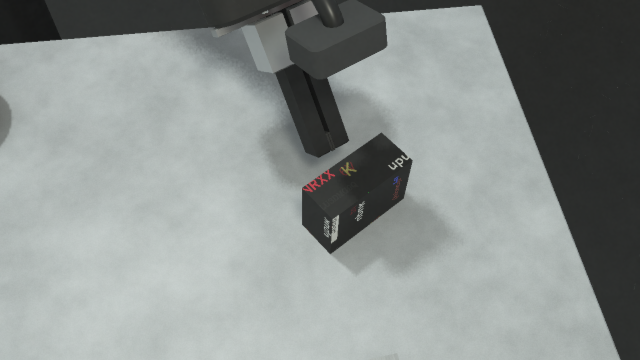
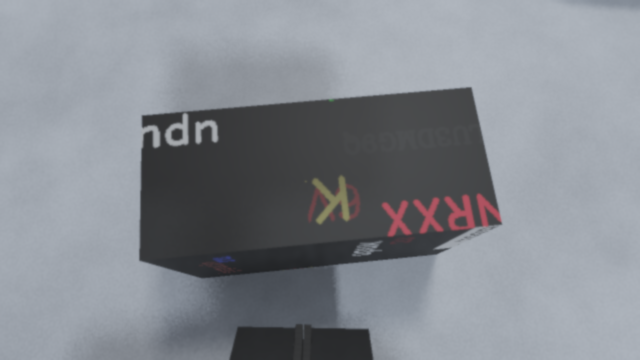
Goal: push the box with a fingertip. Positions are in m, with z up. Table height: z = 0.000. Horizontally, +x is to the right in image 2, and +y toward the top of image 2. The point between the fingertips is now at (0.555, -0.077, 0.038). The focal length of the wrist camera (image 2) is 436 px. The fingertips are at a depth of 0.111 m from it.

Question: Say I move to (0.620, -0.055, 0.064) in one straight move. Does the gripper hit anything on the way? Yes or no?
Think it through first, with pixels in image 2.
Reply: Path of the gripper's tip: (303, 358) to (604, 260)
Height above the table: 0.038 m to 0.064 m
Nothing is in the way.
Answer: No
